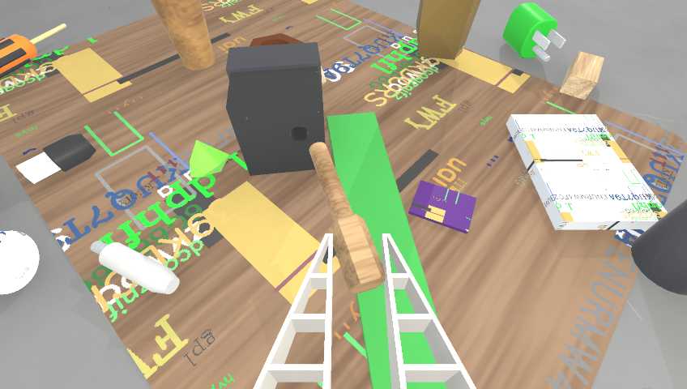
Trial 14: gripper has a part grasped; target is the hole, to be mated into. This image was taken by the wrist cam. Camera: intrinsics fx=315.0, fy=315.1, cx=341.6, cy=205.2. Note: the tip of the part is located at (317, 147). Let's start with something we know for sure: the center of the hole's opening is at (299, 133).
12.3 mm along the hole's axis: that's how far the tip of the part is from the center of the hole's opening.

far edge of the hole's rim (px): (300, 140)
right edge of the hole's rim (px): (308, 133)
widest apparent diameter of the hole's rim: 19 px
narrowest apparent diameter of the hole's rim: 14 px
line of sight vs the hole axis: 41°
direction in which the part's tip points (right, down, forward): [-0.31, -0.82, 0.47]
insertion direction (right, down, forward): [-0.13, -0.81, 0.57]
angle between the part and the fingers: 20°
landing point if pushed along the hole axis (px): (315, 130)
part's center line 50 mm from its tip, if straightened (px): (328, 234)
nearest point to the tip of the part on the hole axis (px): (300, 150)
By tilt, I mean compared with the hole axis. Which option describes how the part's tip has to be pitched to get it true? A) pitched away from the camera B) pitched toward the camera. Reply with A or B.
A
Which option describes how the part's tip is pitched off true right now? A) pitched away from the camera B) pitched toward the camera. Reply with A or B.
B
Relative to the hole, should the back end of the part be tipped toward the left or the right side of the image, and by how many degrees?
Toward the left side, 11 degrees
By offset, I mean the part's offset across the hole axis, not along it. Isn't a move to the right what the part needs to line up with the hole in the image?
No
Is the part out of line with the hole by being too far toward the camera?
Yes
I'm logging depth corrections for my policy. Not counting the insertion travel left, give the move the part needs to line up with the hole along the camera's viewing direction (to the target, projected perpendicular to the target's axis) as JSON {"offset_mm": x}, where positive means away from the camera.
{"offset_mm": 1}
